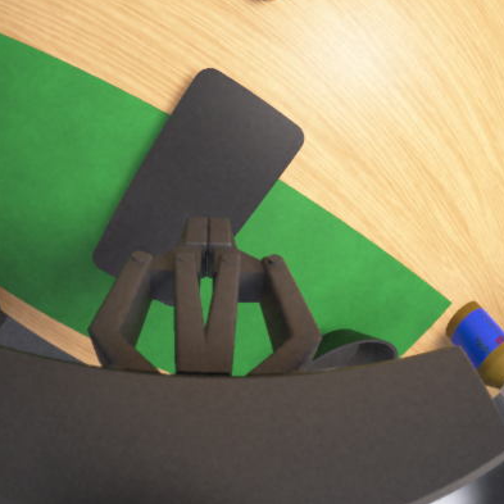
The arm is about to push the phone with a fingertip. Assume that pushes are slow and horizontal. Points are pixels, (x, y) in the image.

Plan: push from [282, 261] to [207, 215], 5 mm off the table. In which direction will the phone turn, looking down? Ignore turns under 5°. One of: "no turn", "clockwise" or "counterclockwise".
no turn
